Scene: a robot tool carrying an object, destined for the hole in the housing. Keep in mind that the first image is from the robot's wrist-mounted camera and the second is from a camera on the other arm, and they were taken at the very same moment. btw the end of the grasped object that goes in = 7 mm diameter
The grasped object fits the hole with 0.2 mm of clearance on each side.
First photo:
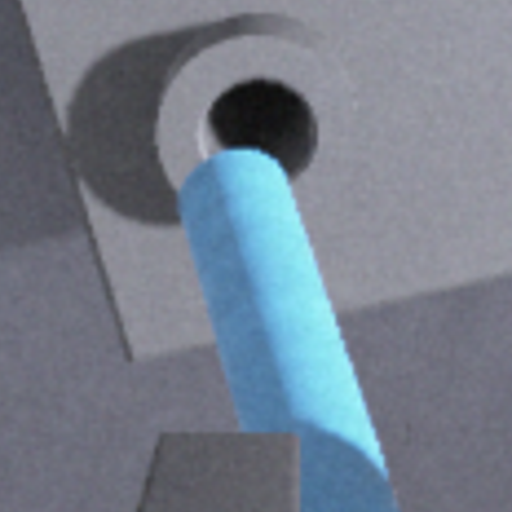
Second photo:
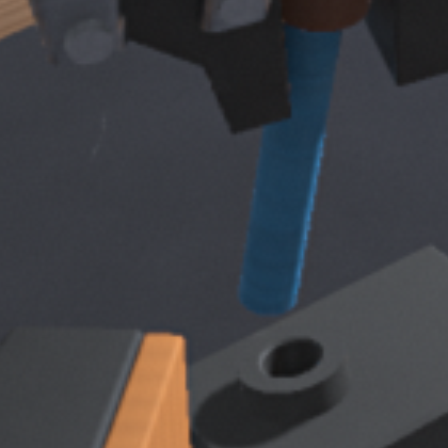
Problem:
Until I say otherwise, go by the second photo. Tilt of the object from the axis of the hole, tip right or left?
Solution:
left

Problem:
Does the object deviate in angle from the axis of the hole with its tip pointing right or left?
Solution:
left

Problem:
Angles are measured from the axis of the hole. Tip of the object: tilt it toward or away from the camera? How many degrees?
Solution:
Toward, 13°

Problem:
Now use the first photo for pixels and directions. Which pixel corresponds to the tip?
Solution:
(232, 197)

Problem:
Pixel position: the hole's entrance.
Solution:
(257, 135)

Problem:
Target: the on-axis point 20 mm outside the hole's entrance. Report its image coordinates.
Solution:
(253, 253)

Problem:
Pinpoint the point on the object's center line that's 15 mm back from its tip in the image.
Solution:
(280, 349)

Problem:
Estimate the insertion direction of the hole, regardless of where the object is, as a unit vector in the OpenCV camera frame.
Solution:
[0.03, -0.56, 0.83]

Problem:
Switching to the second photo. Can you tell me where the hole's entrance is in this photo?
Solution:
(291, 357)

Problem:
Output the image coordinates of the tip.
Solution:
(267, 294)

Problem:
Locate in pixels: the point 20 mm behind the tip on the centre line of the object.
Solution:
(287, 171)

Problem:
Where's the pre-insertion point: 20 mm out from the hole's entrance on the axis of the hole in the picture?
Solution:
(265, 221)

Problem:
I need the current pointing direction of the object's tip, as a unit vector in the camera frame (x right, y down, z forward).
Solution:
[-0.20, 0.81, 0.55]

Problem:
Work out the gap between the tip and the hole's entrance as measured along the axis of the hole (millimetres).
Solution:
10 mm

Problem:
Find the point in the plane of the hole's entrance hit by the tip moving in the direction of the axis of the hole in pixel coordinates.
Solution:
(280, 362)

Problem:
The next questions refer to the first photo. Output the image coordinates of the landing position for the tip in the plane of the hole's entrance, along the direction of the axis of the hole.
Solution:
(235, 140)
